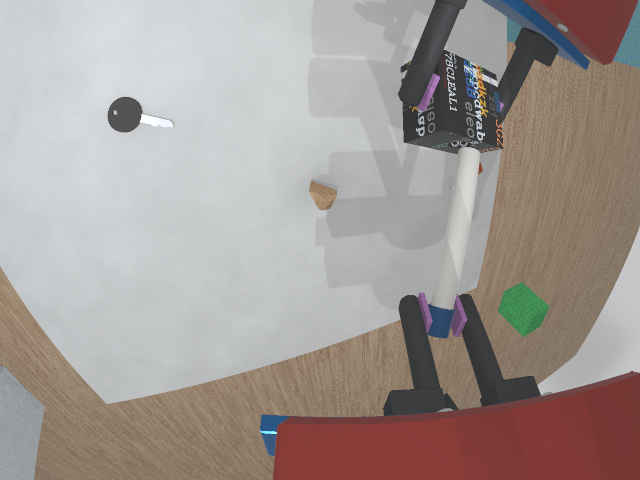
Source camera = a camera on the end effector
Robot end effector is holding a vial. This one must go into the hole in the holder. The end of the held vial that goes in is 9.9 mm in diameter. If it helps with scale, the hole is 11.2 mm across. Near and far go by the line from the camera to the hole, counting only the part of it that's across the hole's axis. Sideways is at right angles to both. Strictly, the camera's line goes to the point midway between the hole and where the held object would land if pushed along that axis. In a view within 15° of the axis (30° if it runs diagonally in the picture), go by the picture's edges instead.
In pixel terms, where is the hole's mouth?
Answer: (459,144)
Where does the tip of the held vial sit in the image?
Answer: (469,150)
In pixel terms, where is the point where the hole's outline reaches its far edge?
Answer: (460,147)
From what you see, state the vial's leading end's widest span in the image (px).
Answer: 20 px
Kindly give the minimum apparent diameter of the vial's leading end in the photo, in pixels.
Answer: 7 px
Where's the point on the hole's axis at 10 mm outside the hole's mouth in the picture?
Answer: (460,166)
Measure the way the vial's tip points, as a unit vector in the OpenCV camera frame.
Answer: [0.21, -0.98, 0.00]
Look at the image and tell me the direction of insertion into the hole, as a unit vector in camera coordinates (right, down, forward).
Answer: [0.02, -1.00, -0.03]
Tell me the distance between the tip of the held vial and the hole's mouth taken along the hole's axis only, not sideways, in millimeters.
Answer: 4 mm
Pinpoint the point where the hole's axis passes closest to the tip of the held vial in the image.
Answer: (460,152)
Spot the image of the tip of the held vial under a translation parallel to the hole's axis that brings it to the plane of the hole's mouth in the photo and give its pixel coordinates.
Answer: (469,142)
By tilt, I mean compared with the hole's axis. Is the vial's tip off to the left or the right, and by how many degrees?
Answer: The right, 9°
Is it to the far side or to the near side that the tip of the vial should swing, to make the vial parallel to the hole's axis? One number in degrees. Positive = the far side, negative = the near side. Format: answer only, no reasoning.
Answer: -6
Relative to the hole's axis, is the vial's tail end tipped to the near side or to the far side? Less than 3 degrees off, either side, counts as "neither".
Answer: Near side
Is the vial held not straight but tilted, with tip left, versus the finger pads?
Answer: No
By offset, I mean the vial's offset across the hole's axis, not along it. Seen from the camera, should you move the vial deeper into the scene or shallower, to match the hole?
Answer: Deeper
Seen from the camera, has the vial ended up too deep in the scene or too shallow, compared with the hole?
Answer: Too shallow
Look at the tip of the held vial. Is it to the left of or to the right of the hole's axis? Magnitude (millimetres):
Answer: Right, 4 mm
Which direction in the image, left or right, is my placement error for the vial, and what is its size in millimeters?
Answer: Right, 4 mm
